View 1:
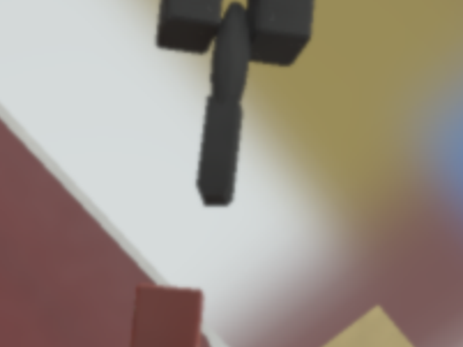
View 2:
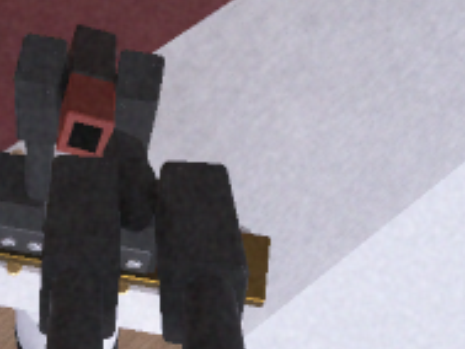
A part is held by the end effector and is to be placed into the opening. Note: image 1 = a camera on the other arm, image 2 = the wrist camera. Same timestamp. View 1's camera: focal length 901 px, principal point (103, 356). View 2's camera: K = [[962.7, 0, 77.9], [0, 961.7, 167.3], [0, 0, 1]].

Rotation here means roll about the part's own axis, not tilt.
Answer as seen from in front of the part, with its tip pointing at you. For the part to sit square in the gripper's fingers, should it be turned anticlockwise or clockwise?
clockwise
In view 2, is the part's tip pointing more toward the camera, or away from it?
away
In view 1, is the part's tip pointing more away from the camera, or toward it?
toward
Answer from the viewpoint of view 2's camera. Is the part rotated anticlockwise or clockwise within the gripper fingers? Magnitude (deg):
clockwise, 23°
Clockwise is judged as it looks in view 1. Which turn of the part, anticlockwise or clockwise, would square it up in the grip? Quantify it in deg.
clockwise, 23°
